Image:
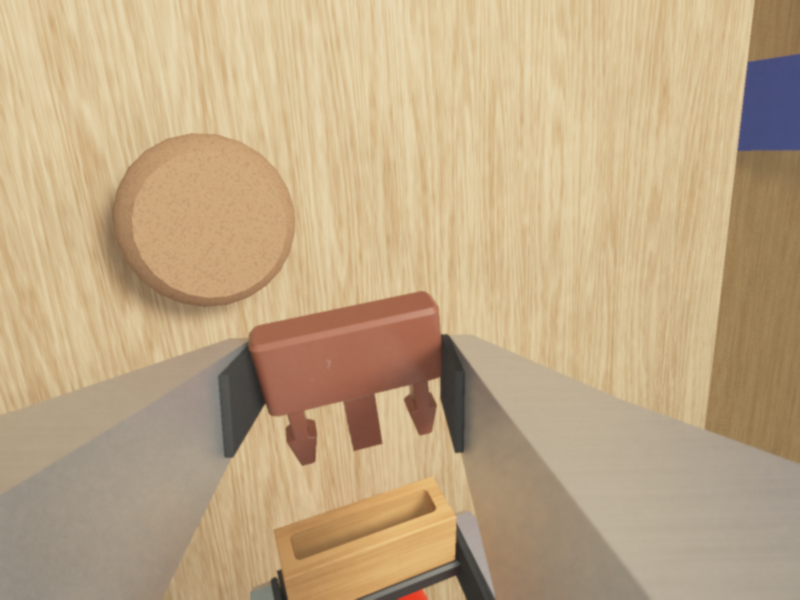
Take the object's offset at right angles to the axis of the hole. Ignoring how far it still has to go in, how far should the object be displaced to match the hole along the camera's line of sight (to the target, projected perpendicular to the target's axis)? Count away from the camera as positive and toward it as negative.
-7.4 mm

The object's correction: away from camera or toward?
Toward the camera.

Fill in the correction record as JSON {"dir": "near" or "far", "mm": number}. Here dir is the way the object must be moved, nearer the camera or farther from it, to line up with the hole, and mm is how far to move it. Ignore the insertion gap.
{"dir": "near", "mm": 7.4}

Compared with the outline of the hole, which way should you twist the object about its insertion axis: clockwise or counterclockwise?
Twist it counterclockwise.

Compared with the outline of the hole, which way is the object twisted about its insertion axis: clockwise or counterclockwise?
It's twisted clockwise.

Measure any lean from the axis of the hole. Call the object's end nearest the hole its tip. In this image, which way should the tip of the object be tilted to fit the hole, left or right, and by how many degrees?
Left, 4 degrees

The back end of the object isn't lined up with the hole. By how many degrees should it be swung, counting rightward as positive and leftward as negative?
+4°

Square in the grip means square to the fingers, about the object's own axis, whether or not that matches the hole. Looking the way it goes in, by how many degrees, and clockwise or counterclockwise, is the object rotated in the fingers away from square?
It's rotated 13° counterclockwise away from square.

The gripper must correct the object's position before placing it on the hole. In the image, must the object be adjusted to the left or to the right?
To the left

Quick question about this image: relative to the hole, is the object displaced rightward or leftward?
It's displaced rightward.
